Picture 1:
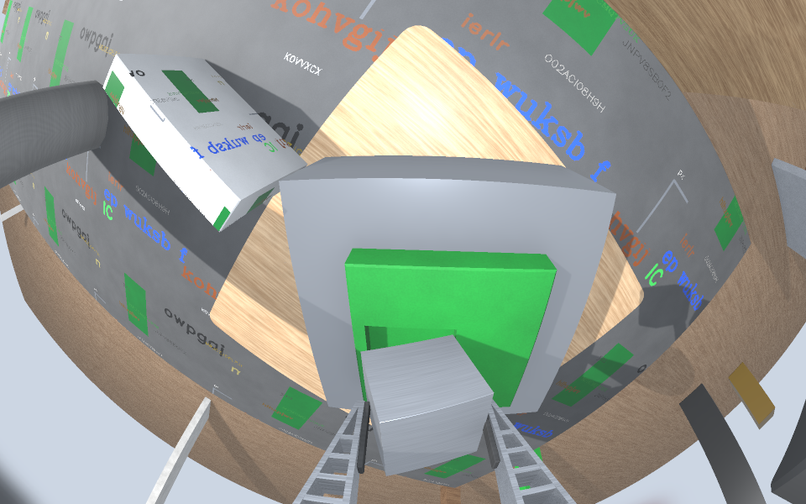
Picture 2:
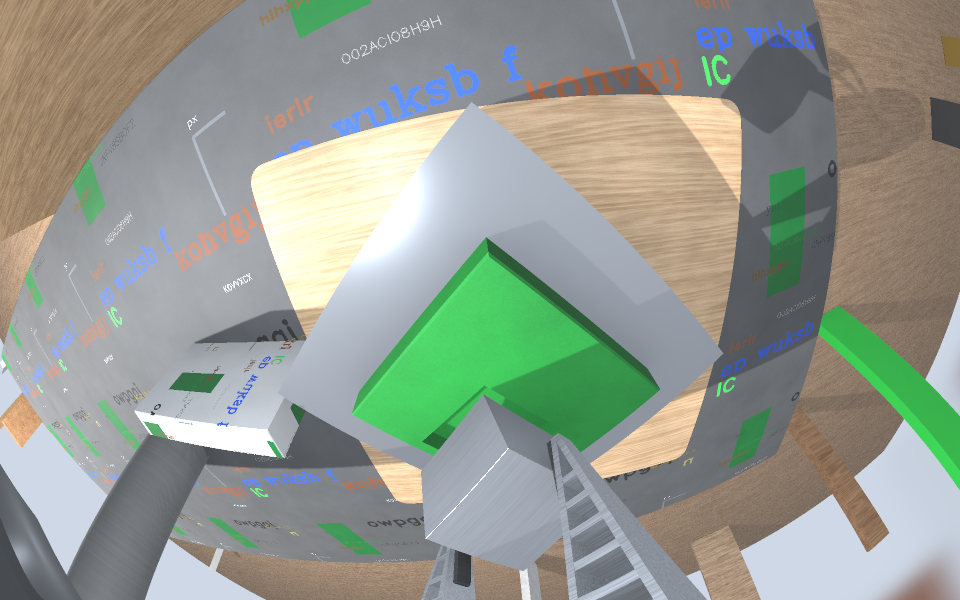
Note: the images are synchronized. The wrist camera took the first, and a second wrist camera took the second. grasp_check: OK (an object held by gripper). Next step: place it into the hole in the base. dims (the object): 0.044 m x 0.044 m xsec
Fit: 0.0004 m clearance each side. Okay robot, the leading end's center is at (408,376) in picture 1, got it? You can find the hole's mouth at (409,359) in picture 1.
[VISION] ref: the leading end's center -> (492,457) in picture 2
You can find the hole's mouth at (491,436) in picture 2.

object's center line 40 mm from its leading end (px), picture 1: (436,440)
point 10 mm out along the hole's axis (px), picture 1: (408,373)
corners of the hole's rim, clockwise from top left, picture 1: (364,325), (457,329), (448,386), (370,382)
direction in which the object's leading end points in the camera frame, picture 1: [-0.27, -0.35, 0.90]
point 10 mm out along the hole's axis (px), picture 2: (492,453)
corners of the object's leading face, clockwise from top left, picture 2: (483,393), (561,440), (500,508), (420,471)
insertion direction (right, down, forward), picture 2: [-0.03, -0.46, 0.88]
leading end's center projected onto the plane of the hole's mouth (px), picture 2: (491,436)
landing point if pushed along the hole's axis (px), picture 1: (409,360)
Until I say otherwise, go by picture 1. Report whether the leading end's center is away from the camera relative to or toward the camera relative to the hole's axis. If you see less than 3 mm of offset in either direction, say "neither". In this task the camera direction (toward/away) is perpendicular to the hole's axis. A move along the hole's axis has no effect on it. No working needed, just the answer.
neither
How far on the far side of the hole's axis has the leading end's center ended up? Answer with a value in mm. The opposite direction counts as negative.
0
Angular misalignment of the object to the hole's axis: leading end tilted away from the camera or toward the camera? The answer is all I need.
away
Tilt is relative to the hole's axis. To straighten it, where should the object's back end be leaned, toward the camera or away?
It should be leaned away from the camera.
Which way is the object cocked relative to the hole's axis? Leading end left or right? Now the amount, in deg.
left, 19.5 deg
